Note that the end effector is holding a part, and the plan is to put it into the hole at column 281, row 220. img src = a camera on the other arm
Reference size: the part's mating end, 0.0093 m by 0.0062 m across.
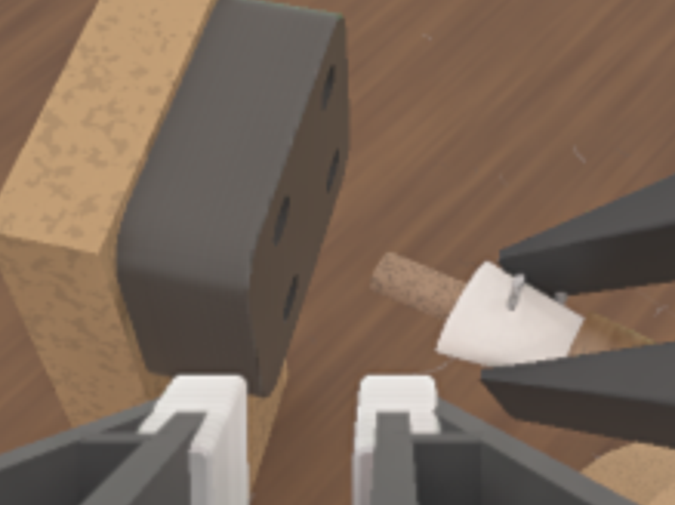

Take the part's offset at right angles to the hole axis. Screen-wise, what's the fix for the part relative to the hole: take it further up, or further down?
Take it further up on the screen.
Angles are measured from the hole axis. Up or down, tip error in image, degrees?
Up 11.1°
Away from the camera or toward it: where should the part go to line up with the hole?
Toward it
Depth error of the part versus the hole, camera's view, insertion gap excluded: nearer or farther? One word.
farther
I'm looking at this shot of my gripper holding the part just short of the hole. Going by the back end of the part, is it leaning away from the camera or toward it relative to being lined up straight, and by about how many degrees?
Toward the camera, 6.5°
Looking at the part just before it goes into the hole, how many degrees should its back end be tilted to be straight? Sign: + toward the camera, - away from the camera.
-6.5°
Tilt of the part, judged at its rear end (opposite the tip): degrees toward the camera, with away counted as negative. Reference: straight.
6.5°
